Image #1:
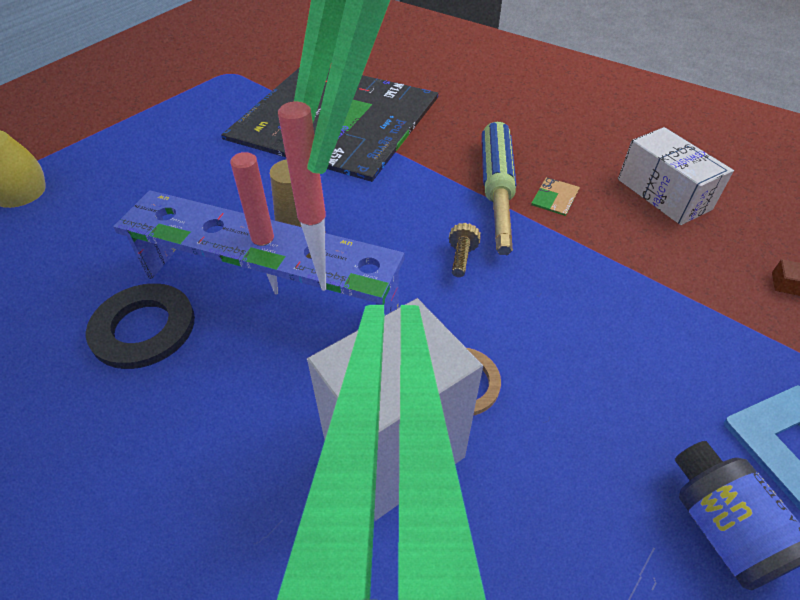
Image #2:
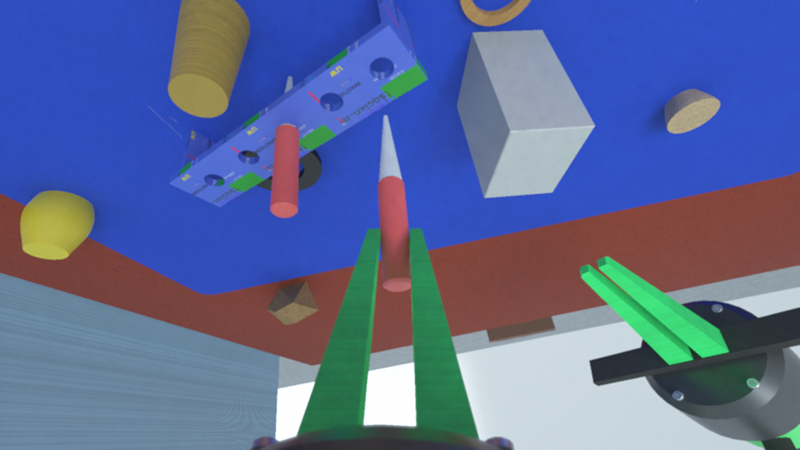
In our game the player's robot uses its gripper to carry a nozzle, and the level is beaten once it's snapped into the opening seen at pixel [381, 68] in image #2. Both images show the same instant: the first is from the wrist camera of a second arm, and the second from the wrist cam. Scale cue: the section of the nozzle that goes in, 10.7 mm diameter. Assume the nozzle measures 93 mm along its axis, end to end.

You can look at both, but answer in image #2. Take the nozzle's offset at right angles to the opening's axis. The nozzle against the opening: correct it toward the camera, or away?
toward the camera
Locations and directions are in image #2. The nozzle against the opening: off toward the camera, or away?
away
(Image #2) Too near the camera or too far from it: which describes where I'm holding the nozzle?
Too far from it.
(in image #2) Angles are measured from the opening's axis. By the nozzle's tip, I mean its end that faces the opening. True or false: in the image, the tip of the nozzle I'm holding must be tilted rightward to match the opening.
False
